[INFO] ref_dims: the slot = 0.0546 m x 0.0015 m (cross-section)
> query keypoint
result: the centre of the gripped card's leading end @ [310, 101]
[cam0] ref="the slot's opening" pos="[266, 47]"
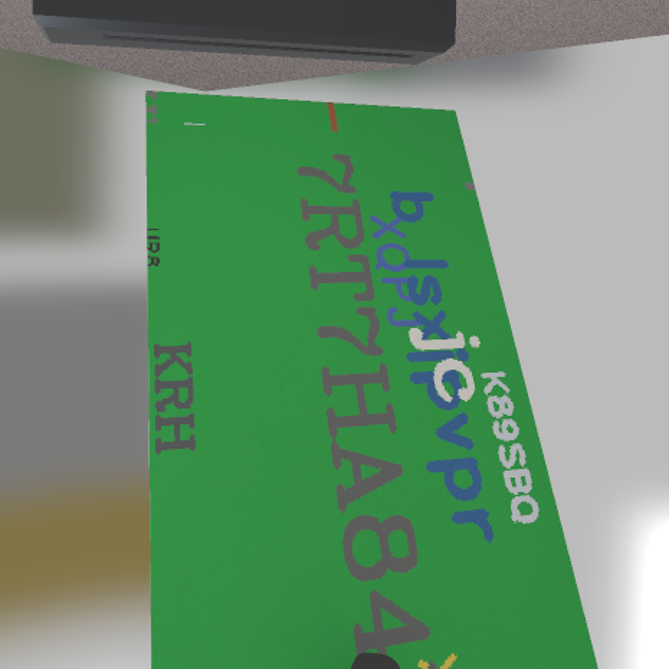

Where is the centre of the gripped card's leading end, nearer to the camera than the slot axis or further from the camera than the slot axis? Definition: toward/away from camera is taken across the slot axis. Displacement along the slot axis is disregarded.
nearer

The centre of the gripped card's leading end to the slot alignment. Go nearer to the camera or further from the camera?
further

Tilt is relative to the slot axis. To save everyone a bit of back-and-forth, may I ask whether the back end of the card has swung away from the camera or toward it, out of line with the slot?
Toward

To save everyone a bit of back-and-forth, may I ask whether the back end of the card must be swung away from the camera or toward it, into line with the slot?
Away

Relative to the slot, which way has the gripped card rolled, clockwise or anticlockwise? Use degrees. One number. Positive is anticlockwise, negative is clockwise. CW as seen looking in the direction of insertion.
-2

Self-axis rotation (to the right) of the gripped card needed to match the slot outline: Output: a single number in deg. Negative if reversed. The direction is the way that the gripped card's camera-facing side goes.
-2

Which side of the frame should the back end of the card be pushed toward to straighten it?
Left

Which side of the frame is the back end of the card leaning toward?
Right

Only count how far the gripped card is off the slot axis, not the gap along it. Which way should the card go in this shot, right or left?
It should go left.
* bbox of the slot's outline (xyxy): [109, 36, 409, 57]
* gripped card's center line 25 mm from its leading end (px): [330, 243]
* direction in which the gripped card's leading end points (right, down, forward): [-0.08, -0.92, 0.39]
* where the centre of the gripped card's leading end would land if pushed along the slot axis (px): [310, 41]
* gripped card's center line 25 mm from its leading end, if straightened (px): [308, 251]
